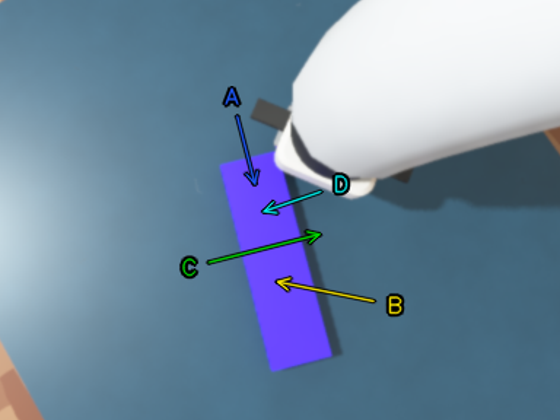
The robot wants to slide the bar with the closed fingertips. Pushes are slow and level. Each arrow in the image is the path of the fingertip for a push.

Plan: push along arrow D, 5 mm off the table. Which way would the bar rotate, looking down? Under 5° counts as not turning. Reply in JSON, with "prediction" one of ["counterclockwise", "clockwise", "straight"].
{"prediction": "counterclockwise"}
